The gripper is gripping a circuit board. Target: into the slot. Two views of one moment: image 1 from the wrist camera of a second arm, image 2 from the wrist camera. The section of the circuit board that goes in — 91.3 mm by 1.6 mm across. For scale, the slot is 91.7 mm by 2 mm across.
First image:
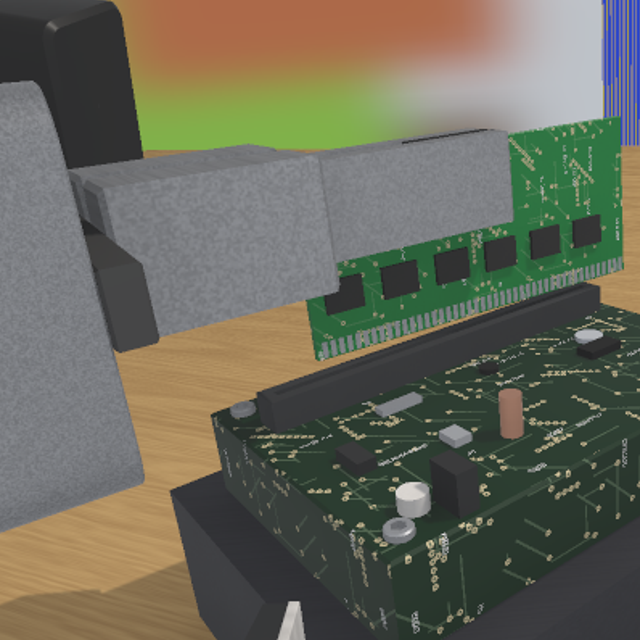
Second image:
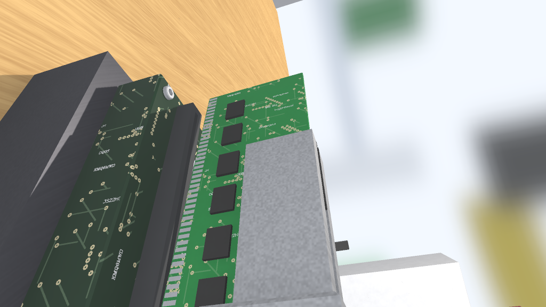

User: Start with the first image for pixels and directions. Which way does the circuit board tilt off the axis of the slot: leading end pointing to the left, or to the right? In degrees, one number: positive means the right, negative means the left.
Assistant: 0.8
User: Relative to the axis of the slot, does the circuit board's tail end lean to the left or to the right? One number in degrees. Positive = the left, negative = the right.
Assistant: 0.8
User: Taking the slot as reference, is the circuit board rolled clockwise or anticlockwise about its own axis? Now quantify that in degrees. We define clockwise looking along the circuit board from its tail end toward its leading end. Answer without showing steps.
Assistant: 4.7° clockwise
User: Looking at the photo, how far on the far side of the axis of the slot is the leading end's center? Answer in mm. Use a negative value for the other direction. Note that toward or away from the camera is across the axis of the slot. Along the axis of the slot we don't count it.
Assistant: 6.9
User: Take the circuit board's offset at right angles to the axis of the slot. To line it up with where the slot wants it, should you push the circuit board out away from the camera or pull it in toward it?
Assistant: Pull in
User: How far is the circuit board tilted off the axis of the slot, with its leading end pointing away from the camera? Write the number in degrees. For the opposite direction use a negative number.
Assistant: -1.0
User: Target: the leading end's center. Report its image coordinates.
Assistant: (487, 309)
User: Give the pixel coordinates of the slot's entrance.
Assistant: (450, 332)
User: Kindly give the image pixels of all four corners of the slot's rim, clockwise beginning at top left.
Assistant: (281, 389), (575, 286), (581, 288), (286, 392)
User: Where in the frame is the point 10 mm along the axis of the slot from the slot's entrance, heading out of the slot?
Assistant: (447, 293)
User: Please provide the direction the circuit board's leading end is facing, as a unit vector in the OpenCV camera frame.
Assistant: [0.08, 0.94, 0.34]
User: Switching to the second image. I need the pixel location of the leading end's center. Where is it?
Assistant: (190, 184)
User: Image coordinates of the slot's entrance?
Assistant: (177, 217)
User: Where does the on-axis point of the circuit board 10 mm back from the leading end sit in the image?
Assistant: (218, 178)
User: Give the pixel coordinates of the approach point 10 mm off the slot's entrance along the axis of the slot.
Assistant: (207, 212)
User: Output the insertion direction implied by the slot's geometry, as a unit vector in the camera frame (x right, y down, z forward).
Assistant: [-0.96, 0.20, 0.21]
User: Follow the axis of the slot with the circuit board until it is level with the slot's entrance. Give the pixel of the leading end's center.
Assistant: (183, 185)
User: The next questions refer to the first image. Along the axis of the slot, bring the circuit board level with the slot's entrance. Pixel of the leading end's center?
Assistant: (487, 319)
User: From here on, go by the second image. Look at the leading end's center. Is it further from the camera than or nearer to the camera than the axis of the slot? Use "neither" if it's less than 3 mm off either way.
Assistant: further
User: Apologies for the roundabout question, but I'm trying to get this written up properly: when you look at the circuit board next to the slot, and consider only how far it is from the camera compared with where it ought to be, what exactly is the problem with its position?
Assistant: It's too far from the camera
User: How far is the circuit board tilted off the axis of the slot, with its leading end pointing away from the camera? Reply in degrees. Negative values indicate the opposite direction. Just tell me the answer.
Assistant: 1.1
